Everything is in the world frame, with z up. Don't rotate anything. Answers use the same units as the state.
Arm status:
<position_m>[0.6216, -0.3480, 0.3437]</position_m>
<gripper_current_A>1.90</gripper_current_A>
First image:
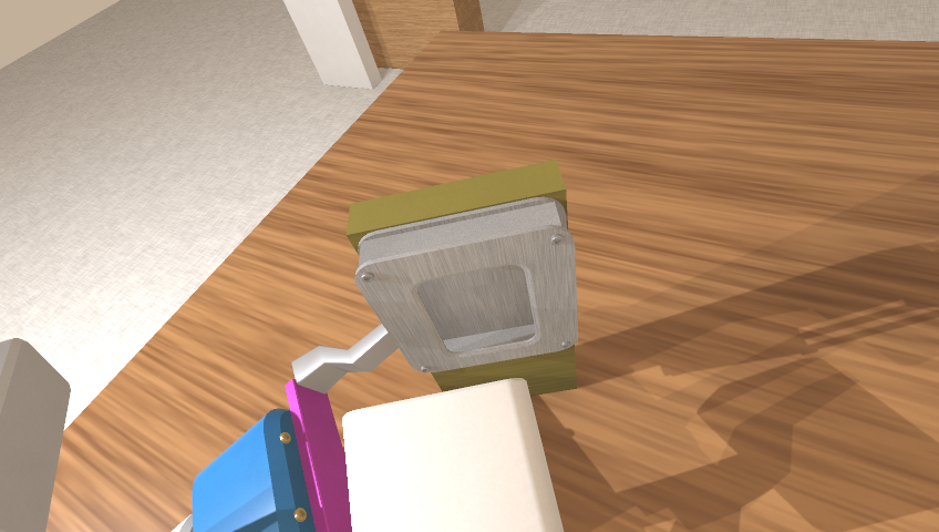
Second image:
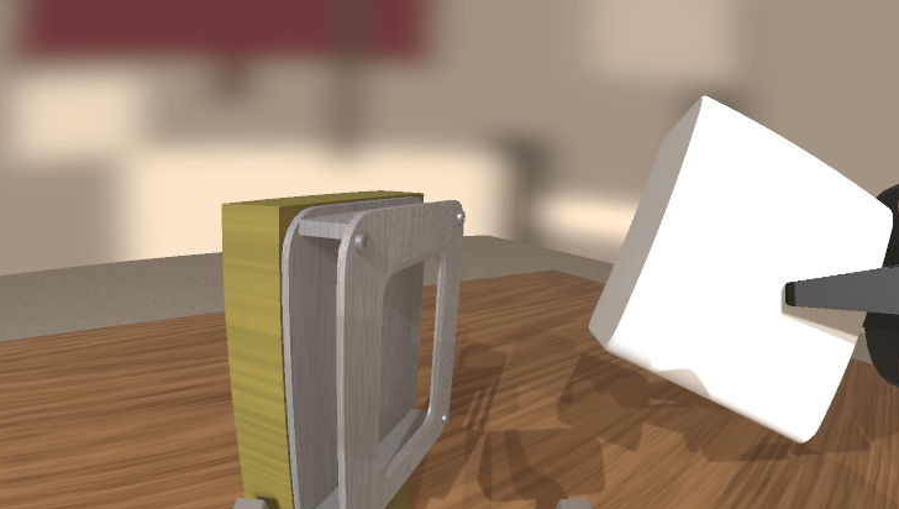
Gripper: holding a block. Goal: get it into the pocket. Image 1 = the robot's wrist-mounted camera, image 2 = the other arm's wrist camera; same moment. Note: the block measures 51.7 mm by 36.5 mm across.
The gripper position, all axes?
[0.6216, -0.3480, 0.3437]
